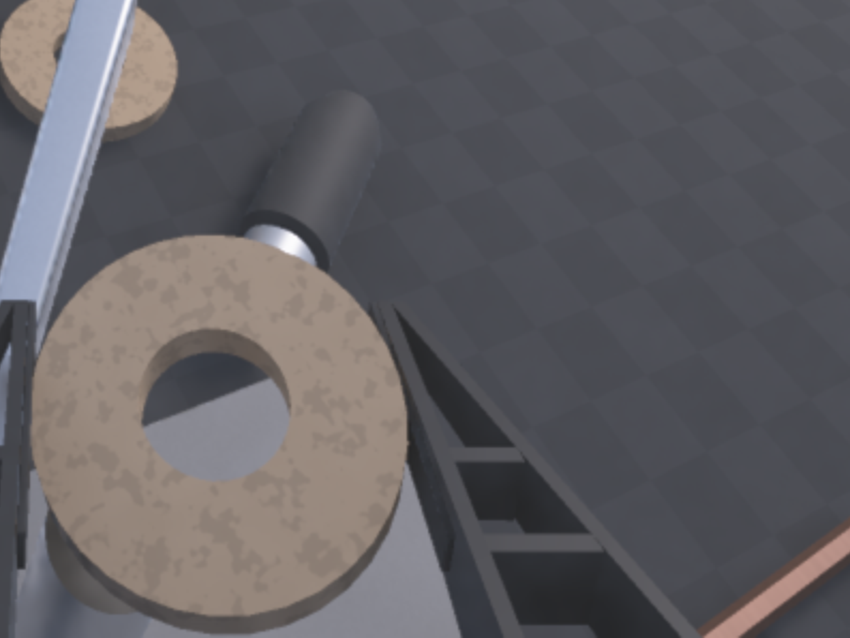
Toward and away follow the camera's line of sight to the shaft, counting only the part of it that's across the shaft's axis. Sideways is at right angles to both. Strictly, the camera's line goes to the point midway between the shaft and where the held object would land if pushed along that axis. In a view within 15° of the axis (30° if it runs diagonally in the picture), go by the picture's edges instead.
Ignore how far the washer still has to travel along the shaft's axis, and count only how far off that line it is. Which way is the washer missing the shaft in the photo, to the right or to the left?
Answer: It's missing it to the right.
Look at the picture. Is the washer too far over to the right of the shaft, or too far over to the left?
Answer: right
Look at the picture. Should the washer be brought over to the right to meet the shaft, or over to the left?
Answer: left
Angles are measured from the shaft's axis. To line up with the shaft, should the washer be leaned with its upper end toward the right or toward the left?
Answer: Its upper end should be leaned toward the right.
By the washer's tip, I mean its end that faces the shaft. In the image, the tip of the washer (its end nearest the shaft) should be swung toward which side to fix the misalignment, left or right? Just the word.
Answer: left
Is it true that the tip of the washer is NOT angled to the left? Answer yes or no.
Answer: yes
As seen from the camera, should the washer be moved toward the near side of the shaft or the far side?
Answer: near
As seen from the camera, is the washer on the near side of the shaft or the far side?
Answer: far
